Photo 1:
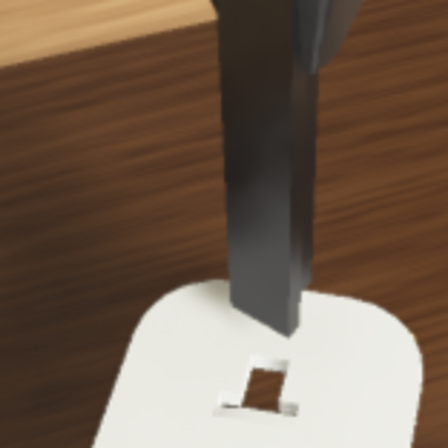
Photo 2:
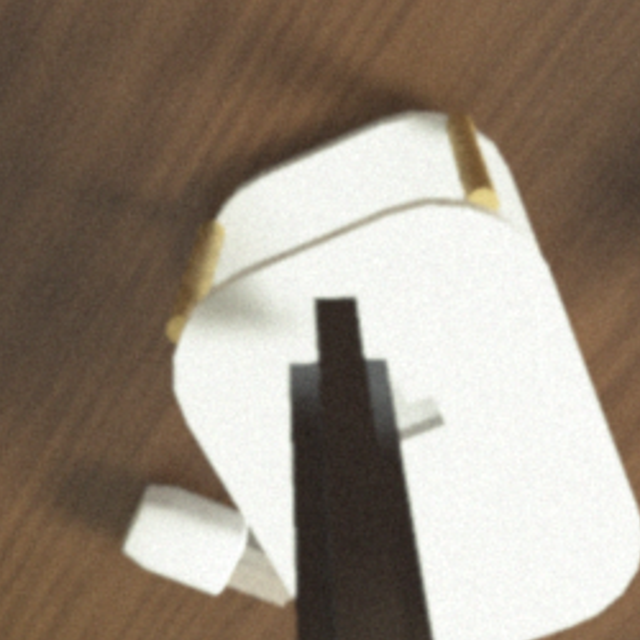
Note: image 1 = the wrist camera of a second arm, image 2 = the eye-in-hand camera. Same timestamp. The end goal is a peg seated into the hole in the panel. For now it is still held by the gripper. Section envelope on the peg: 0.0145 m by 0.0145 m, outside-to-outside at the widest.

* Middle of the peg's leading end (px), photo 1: [279, 299]
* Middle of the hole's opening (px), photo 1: [262, 389]
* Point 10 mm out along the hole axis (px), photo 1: [261, 359]
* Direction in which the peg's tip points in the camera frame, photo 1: [-0.04, 0.60, 0.80]
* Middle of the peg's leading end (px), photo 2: [336, 340]
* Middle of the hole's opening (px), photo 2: [379, 402]
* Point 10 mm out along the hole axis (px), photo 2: [380, 433]
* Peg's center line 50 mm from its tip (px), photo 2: [360, 571]
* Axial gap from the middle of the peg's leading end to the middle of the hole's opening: 9.3 mm
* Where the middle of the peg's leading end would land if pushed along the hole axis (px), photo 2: [337, 313]
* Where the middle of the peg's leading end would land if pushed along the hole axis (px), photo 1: [279, 327]
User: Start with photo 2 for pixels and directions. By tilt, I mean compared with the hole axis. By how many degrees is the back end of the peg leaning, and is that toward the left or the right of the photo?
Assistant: 3.4°, toward the right.
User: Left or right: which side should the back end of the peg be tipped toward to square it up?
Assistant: Left
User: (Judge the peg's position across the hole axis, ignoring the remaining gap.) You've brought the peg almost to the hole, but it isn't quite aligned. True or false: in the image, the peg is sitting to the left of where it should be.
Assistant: True
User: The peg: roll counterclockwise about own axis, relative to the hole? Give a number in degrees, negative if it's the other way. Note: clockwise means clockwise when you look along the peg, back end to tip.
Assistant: -22.6
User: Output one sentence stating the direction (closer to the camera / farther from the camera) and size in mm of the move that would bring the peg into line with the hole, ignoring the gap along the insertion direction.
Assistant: Move it 15.2 mm farther from the camera.
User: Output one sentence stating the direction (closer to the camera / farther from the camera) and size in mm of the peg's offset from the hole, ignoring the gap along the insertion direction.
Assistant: The peg is 15.2 mm closer to the camera.
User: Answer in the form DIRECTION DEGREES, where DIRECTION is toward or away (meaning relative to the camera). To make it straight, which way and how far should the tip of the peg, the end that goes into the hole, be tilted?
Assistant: away 4.5
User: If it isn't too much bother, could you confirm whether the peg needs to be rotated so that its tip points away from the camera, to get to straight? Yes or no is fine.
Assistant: Yes
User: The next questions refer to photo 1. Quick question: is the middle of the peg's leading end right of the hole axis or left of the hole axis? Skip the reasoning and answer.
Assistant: Right
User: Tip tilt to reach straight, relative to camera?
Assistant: 5.6° toward the camera.
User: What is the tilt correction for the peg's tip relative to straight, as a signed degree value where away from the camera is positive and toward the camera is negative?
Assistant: -5.6°
